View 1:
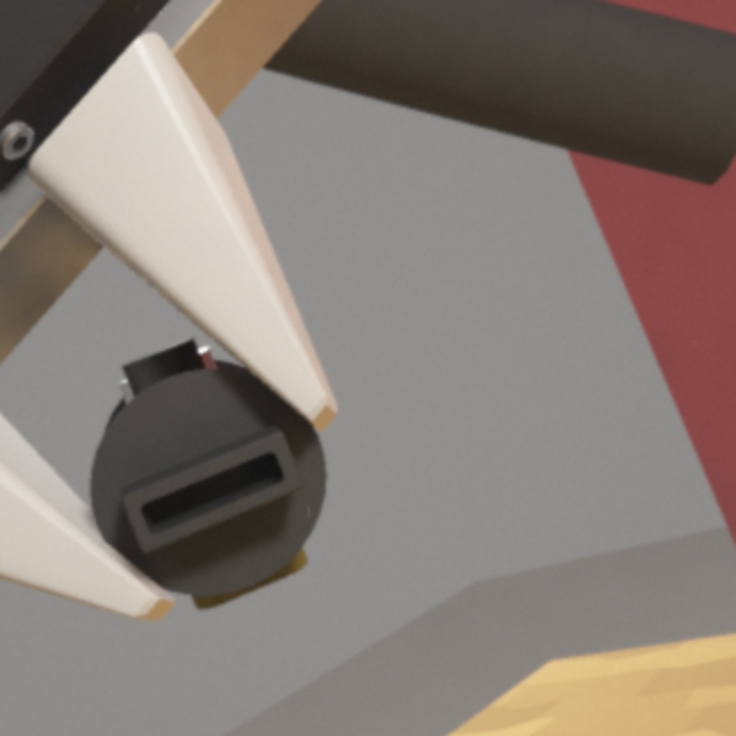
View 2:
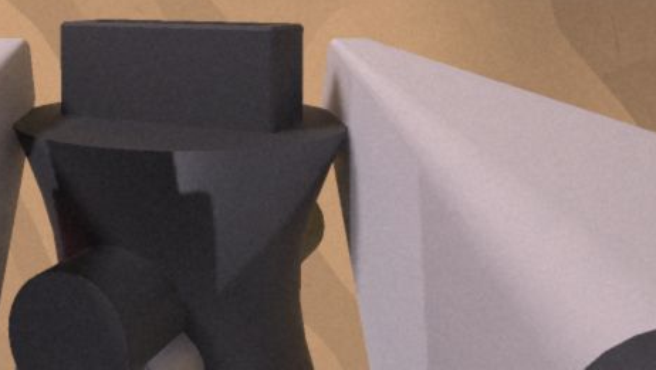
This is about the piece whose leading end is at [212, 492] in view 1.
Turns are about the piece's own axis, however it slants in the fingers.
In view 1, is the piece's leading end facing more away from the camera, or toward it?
toward
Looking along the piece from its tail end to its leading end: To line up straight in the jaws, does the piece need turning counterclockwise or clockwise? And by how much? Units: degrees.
27 deg clockwise
